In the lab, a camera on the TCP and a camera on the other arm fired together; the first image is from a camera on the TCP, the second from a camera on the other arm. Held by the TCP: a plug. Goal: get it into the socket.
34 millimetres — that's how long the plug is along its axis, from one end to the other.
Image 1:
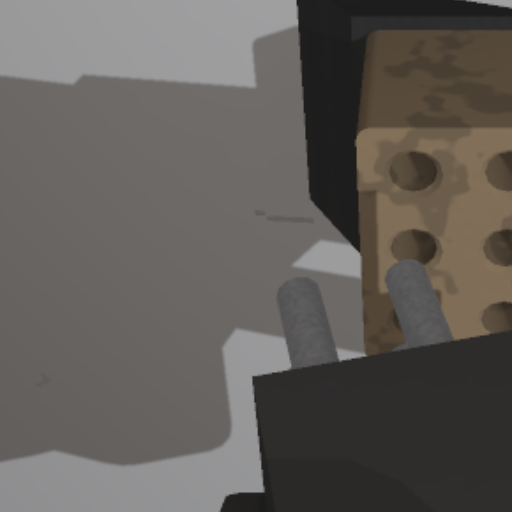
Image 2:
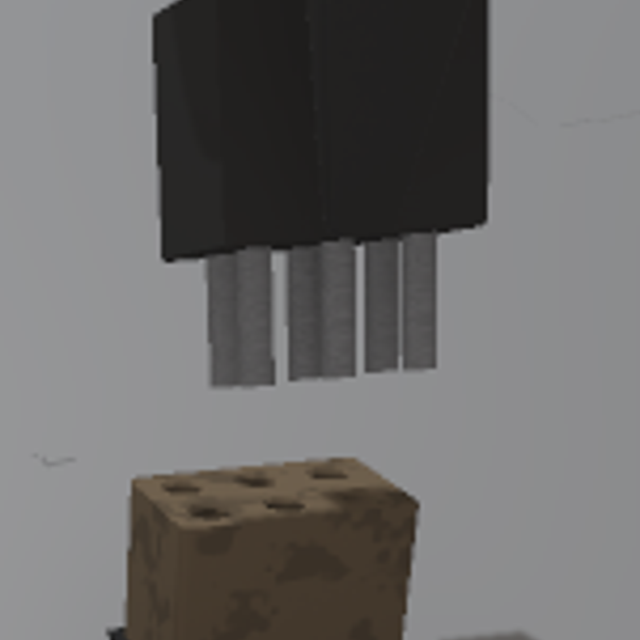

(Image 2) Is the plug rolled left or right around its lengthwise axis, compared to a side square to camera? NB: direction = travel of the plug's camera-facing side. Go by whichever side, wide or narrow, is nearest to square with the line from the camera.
Right
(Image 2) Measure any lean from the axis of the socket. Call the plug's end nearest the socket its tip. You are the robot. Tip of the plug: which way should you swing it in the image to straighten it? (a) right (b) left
b
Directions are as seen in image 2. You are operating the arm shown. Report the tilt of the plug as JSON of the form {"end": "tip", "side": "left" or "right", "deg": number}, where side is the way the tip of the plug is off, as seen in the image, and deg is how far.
{"end": "tip", "side": "right", "deg": 6.3}
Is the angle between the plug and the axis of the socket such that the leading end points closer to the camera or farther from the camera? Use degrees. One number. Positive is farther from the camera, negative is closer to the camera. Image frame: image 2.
-13.3
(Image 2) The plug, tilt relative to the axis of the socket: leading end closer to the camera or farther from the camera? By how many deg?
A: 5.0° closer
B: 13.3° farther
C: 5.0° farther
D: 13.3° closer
D
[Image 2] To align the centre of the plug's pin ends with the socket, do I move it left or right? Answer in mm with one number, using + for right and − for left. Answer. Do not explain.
-3.9
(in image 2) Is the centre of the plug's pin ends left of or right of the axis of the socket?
Right
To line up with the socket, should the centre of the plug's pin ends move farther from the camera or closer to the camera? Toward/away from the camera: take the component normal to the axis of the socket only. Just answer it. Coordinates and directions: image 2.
Farther
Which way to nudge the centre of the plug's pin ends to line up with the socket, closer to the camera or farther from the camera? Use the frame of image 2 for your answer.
Farther
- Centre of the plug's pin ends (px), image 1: x=356, y=367
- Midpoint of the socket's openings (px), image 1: x=460, y=251
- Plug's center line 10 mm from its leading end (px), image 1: x=385, y=466
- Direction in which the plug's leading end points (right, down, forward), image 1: [-0.24, -0.47, 0.85]
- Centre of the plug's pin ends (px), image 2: x=321, y=378
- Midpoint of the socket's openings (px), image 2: x=271, y=491
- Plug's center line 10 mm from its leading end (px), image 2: x=319, y=267
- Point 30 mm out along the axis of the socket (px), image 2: x=297, y=179
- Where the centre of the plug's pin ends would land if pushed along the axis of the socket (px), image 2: x=309, y=515
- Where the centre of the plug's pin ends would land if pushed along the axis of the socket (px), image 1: x=364, y=257
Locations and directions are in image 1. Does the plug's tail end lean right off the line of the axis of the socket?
Yes
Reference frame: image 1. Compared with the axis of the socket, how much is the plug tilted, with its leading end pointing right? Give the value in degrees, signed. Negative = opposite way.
-14.6
